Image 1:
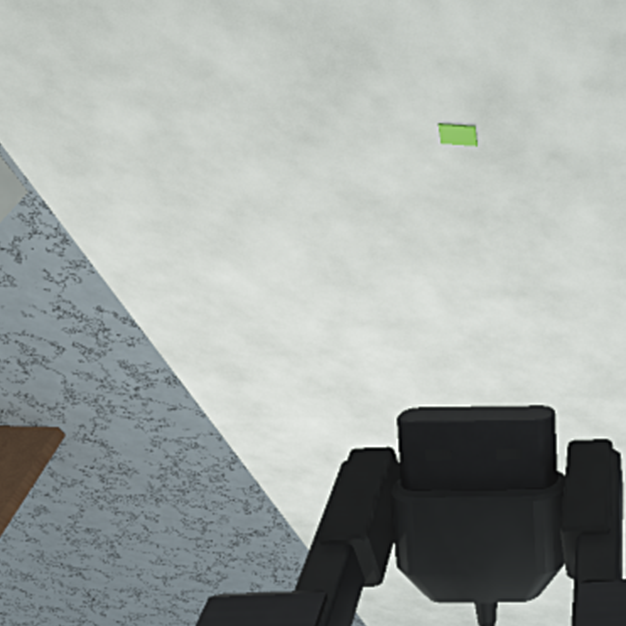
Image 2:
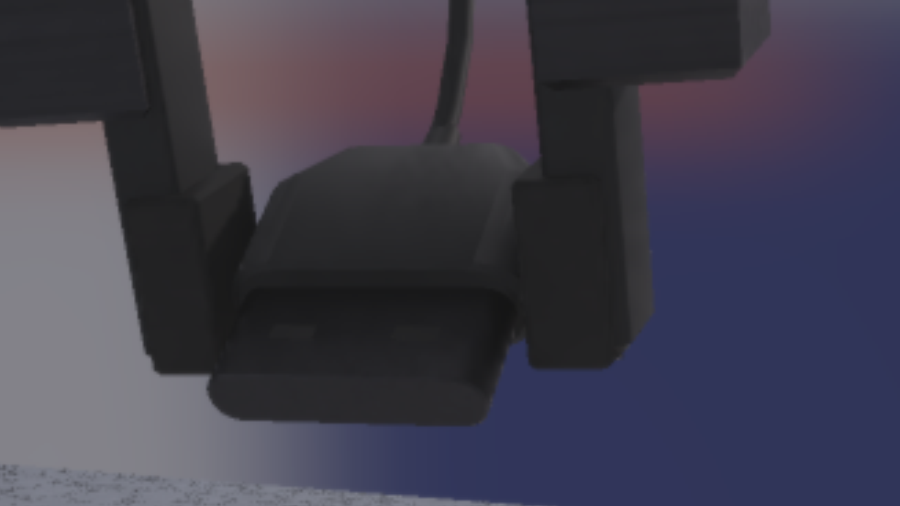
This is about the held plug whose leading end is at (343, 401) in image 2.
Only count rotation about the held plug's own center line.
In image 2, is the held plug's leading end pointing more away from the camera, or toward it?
toward
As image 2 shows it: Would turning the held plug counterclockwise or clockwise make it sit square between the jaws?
counterclockwise
